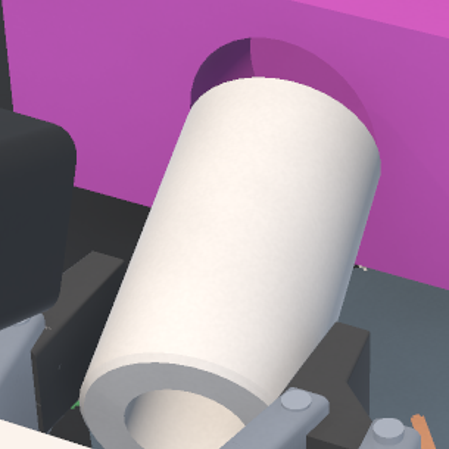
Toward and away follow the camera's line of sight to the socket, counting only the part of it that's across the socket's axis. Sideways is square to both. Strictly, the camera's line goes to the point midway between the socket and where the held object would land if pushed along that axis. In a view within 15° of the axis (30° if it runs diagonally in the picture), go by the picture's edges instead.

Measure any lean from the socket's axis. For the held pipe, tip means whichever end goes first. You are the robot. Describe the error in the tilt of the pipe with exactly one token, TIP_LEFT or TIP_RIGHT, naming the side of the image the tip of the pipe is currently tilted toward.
TIP_LEFT
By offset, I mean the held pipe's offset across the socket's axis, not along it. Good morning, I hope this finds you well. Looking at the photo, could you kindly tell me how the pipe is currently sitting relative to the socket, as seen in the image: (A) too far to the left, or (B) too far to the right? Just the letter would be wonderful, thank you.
B
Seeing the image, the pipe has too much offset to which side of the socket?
The right
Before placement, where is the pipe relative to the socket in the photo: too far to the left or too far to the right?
It's too far to the right.
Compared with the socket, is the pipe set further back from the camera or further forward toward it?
Further forward
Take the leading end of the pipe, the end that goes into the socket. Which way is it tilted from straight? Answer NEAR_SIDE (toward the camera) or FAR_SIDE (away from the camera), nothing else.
NEAR_SIDE
